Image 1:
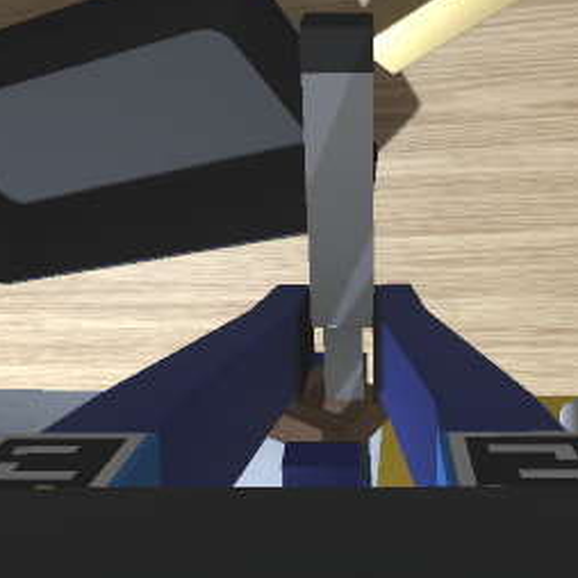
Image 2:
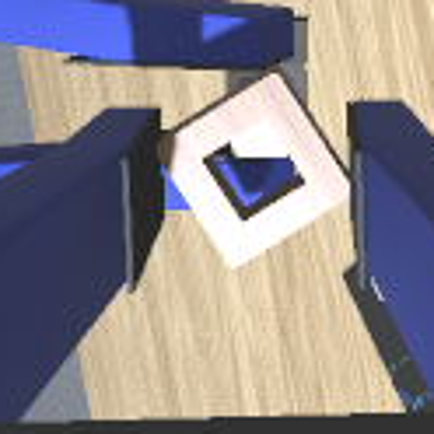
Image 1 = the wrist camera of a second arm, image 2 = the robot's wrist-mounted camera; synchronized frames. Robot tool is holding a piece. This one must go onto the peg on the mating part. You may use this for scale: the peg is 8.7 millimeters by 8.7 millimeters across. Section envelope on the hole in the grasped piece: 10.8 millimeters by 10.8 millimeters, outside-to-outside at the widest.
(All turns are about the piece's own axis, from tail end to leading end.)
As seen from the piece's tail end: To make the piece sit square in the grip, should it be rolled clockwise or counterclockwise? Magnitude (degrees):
31 deg clockwise

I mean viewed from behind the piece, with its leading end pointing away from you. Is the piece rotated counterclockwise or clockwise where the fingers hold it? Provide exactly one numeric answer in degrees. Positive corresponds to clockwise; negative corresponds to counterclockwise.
-31

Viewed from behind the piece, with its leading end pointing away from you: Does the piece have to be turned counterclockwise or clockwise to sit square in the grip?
Clockwise

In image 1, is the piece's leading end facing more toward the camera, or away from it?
Toward
